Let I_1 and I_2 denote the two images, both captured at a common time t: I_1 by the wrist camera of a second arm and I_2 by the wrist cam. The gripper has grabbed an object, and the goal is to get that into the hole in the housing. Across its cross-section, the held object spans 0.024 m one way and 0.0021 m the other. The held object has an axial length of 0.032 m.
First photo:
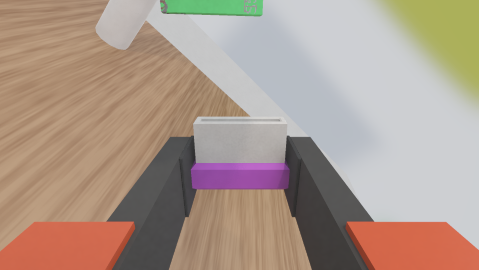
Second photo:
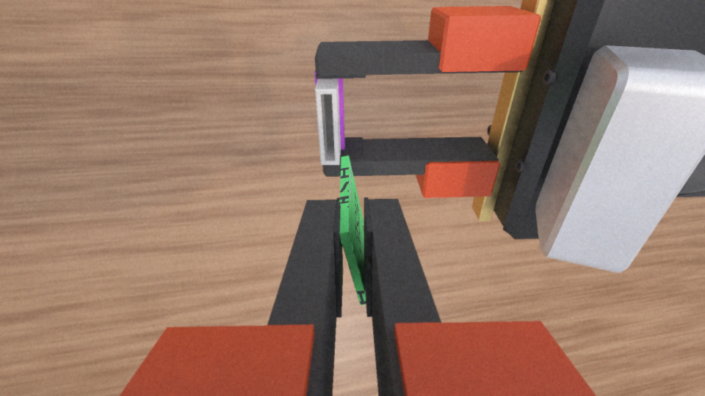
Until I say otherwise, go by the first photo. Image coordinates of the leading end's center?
(213, 14)

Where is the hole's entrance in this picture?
(240, 119)

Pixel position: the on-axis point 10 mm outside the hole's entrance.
(240, 88)

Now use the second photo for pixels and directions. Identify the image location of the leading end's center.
(353, 190)

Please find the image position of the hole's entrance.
(328, 130)

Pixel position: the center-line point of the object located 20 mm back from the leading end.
(354, 235)

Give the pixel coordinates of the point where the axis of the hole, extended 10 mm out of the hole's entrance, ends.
(326, 142)

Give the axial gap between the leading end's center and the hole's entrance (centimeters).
2.89

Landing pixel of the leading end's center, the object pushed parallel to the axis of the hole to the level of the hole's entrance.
(353, 146)

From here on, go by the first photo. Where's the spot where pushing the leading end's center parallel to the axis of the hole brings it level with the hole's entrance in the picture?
(217, 128)

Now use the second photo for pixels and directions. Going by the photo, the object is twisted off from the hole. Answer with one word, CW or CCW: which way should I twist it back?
CW

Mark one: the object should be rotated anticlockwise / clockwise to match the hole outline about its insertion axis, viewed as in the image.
clockwise

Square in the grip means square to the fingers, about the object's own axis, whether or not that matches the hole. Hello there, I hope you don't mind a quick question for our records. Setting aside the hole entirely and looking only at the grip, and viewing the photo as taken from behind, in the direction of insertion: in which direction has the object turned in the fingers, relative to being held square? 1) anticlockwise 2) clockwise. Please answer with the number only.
1

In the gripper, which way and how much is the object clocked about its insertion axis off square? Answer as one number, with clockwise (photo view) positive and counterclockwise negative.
-10°

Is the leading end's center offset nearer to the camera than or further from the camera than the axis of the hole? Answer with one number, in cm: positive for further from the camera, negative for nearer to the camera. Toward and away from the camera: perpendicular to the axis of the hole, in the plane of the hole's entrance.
+0.56

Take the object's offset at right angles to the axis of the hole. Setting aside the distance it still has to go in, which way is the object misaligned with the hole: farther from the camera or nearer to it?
Farther

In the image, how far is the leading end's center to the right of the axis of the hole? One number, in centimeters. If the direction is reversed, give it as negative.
+0.95

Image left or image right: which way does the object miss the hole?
Image right

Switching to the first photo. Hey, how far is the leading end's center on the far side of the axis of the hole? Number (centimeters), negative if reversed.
-0.86

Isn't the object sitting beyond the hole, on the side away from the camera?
No
